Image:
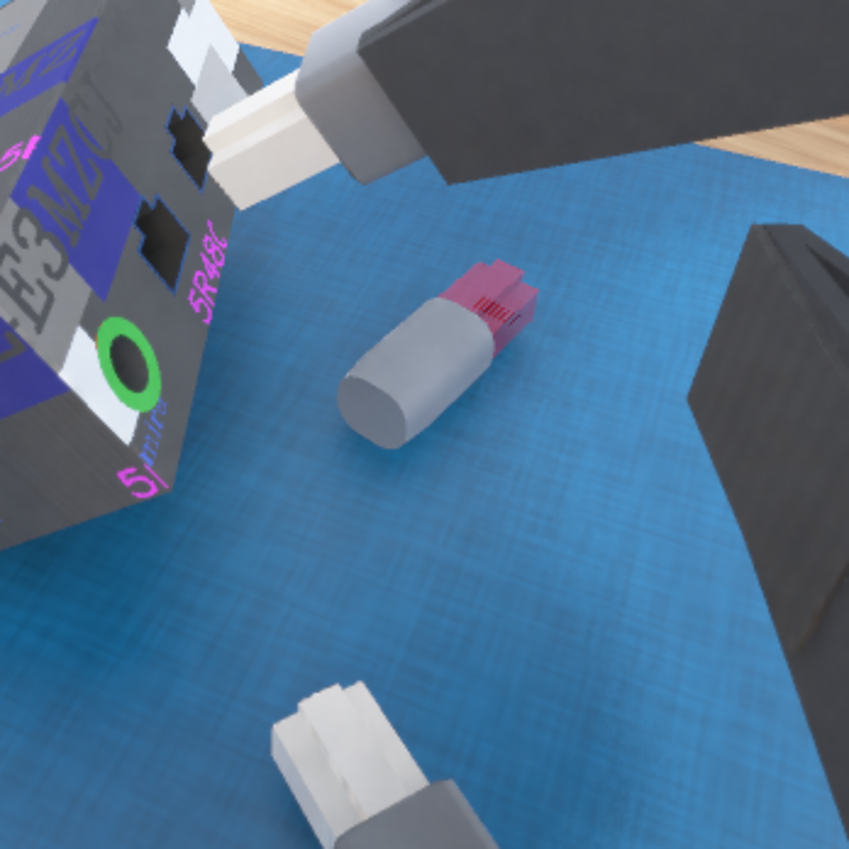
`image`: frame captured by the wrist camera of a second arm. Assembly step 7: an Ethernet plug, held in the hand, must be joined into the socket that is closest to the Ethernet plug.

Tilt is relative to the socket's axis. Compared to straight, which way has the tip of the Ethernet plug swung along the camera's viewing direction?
Away from the camera
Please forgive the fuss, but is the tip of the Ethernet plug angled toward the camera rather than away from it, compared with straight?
No
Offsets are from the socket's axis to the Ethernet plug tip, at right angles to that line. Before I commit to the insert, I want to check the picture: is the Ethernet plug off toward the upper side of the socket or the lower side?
It's off toward the upper side in the picture.
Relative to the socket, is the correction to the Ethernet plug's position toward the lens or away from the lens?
Away from the lens
